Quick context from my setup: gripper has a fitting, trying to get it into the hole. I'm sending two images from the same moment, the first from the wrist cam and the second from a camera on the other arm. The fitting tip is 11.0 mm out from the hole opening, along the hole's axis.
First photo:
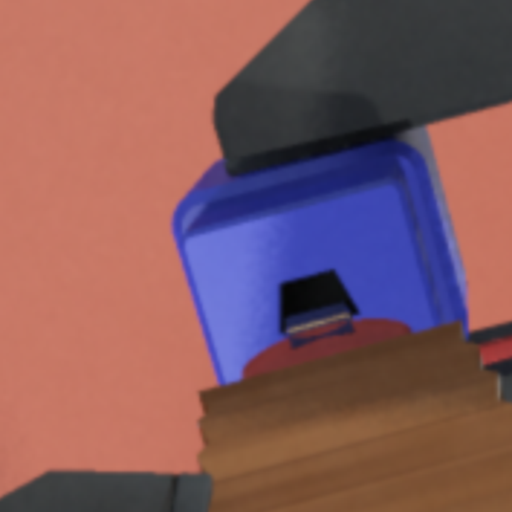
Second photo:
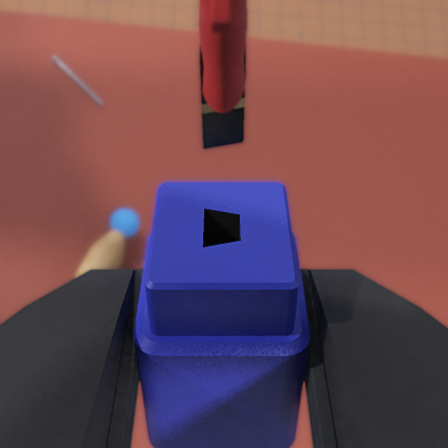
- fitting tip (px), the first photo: (320, 334)
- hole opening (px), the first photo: (313, 300)
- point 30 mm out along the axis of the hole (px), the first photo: (268, 440)
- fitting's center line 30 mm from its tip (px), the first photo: (366, 487)
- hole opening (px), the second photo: (221, 227)
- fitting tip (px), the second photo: (223, 128)
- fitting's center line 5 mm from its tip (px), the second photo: (223, 73)
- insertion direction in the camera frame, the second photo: [0.00, 0.77, 0.64]
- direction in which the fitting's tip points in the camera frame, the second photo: [0.01, 0.67, 0.74]
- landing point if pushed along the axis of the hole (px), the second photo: (223, 236)
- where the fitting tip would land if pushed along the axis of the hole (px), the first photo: (332, 292)

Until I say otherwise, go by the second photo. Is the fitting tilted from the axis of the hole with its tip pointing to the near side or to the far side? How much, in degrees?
far side, 8 degrees

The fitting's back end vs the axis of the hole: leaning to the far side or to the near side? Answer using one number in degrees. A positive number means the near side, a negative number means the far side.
8

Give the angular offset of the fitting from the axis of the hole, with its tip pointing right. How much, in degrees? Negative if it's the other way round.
0

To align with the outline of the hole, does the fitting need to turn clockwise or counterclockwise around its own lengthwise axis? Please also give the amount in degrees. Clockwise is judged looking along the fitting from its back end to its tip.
counterclockwise, 1 degree

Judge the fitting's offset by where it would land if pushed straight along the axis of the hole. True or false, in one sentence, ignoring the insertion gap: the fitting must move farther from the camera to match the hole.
True, it must move farther from the camera.

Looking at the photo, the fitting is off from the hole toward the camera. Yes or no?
Yes
